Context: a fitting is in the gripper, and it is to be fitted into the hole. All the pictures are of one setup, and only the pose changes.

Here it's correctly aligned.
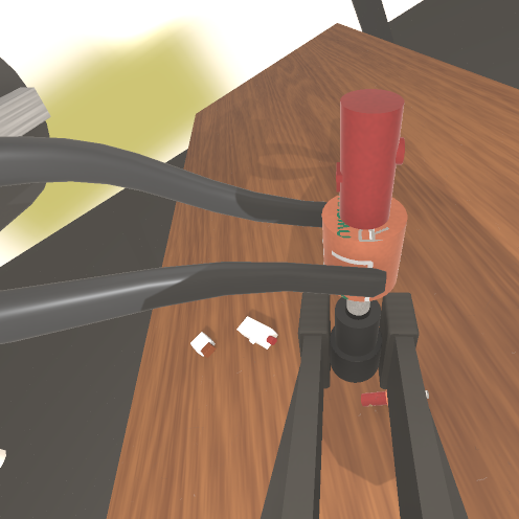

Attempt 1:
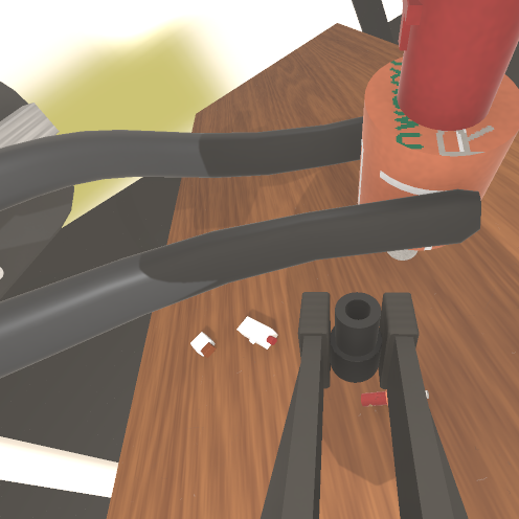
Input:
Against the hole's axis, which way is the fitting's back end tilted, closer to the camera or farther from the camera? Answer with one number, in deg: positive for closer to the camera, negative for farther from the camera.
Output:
16
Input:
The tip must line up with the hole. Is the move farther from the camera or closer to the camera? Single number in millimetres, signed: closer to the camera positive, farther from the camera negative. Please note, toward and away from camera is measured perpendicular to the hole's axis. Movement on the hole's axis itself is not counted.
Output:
-7.8
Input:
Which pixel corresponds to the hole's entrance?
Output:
[357, 309]
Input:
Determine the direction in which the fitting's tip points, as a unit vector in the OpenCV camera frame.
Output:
[0.02, 0.45, 0.89]

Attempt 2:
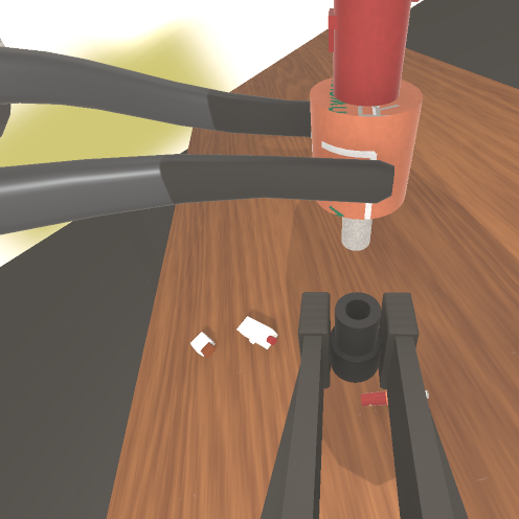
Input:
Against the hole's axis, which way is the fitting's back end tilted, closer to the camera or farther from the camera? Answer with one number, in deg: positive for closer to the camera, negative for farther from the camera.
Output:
0
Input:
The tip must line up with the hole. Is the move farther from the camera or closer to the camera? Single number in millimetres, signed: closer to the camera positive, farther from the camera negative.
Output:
-0.7
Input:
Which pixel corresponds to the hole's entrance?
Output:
[357, 309]
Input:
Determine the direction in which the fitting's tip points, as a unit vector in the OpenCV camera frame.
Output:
[0.00, 0.68, 0.74]

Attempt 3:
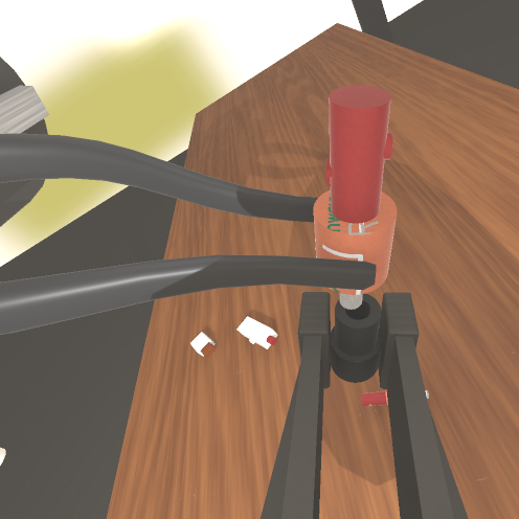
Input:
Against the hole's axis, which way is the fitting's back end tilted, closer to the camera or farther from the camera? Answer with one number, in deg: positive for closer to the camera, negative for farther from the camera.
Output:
0
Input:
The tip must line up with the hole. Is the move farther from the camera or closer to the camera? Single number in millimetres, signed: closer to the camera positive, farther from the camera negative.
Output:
1.7
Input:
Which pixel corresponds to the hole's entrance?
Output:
[357, 309]
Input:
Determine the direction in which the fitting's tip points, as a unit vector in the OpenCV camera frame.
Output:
[0.01, 0.68, 0.73]

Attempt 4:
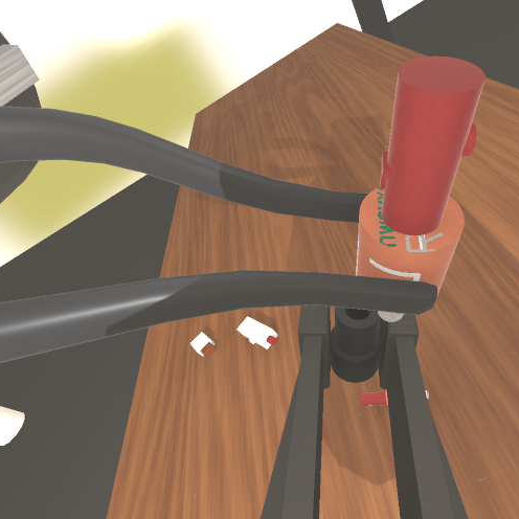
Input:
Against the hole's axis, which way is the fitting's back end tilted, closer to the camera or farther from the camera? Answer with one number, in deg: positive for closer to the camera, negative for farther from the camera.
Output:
5
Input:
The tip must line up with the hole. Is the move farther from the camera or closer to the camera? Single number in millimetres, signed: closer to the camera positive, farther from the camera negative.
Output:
-5.9
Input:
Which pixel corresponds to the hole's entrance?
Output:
[357, 309]
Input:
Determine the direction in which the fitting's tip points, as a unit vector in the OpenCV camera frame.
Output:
[0.02, 0.61, 0.79]

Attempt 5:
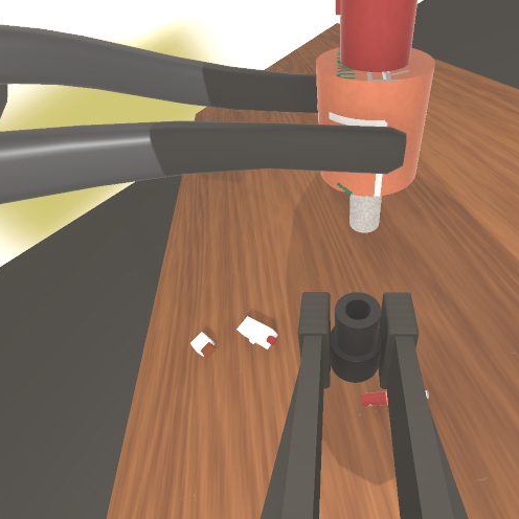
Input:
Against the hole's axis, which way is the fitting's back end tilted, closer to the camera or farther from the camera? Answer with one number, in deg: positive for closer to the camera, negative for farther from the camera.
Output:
0
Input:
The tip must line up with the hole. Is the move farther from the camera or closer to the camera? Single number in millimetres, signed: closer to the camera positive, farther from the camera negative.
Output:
0.0
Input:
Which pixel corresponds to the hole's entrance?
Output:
[357, 309]
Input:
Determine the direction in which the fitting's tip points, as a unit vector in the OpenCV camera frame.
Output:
[0.02, 0.68, 0.74]

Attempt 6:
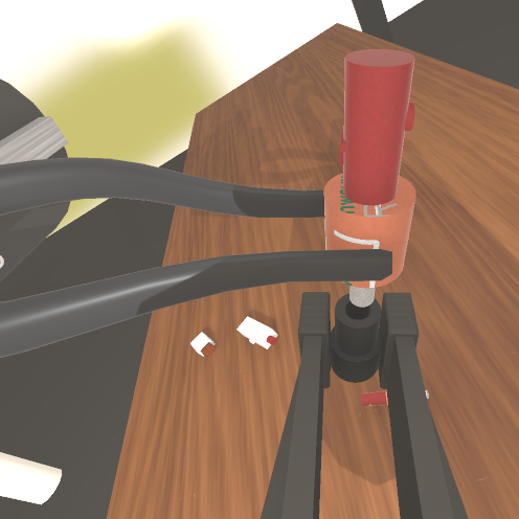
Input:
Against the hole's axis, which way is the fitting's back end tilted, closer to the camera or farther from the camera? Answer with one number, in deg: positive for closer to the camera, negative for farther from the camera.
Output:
-2
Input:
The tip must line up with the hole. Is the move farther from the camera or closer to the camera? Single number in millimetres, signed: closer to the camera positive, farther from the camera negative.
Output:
-1.9
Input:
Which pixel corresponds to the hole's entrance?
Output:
[357, 309]
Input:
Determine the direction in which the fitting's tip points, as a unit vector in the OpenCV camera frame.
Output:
[0.01, 0.71, 0.71]

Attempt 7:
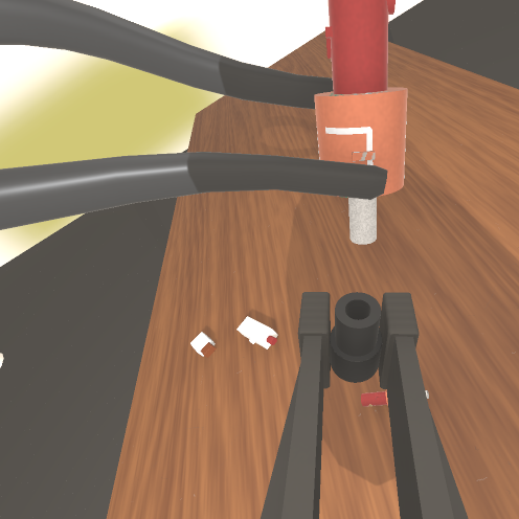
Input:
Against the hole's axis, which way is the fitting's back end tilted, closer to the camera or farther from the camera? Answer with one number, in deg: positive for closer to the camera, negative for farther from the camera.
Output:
-16
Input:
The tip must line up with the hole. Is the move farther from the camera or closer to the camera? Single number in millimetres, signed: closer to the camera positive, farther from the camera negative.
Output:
3.3
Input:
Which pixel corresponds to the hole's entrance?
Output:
[357, 309]
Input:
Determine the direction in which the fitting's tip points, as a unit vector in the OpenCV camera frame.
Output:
[0.07, 0.85, 0.52]
